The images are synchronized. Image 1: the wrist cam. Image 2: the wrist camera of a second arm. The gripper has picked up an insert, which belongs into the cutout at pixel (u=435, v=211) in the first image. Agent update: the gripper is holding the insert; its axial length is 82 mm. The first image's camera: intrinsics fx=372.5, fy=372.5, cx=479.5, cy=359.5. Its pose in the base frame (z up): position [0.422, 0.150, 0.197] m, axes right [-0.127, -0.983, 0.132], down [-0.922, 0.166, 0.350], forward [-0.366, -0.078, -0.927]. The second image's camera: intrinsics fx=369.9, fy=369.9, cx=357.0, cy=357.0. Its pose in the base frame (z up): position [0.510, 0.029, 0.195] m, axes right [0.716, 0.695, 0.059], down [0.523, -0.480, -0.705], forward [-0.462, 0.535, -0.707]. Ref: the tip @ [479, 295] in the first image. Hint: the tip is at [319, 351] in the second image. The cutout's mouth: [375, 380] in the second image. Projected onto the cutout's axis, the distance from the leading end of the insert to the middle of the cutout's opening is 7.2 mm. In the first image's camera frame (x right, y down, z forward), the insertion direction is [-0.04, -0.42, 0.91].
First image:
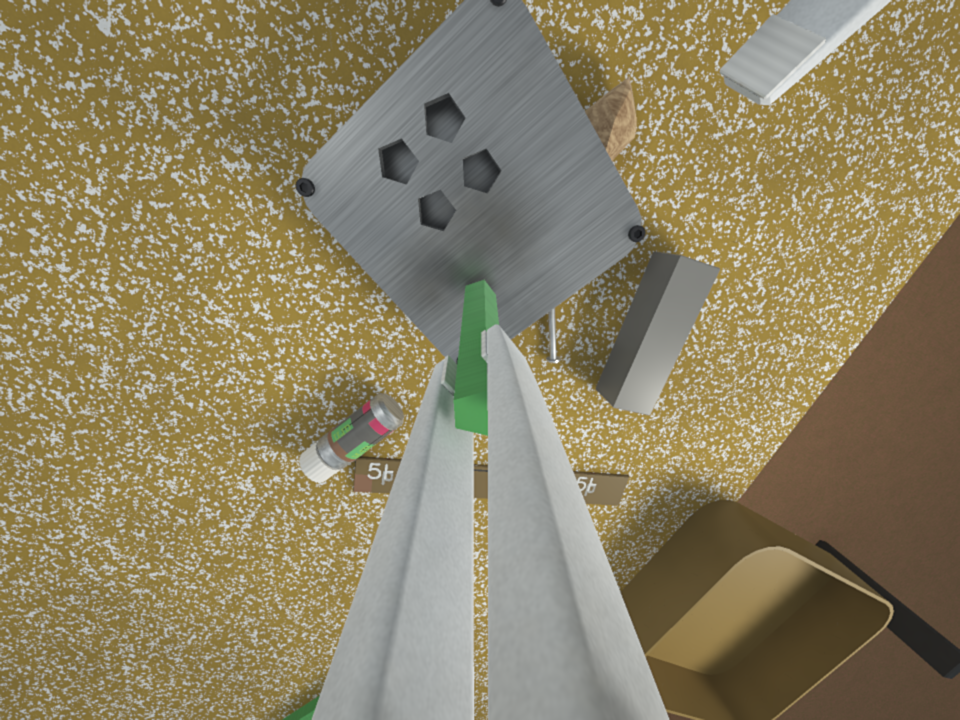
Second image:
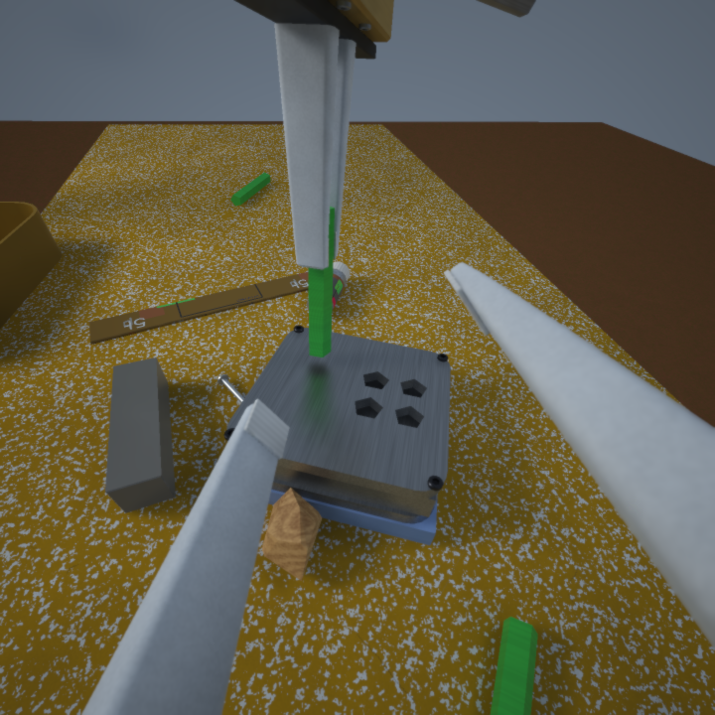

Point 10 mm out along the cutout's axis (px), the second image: [377, 367]

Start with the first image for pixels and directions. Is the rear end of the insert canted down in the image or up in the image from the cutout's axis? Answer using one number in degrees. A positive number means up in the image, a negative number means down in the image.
-5

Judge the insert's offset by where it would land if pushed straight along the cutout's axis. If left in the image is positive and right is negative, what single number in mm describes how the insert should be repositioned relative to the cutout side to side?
+17 mm

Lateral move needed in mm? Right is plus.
-17 mm
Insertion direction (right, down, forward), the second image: [-0.09, 0.78, 0.62]
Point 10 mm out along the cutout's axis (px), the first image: [434, 212]

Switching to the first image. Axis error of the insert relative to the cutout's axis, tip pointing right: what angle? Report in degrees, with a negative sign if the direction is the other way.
2

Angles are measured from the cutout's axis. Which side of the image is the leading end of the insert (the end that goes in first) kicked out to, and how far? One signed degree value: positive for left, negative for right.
-2°
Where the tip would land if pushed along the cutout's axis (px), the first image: [478, 290]
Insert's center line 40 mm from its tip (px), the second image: [319, 289]
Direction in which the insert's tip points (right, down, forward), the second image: [-0.06, 0.83, 0.55]
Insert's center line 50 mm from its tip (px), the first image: [479, 350]
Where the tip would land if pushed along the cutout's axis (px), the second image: [318, 360]

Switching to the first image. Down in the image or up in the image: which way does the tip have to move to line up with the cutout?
Up

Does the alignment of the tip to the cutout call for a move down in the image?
No

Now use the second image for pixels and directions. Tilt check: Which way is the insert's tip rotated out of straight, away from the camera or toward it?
The tip is rotated 5° toward the camera.
